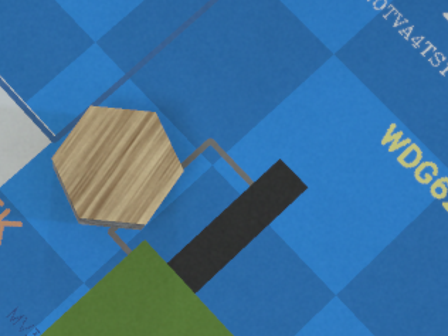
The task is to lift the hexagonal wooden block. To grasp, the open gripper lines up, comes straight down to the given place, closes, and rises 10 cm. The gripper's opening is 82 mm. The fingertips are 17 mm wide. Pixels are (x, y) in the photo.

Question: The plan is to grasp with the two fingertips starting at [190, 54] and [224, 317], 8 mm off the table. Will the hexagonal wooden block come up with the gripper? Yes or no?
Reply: No
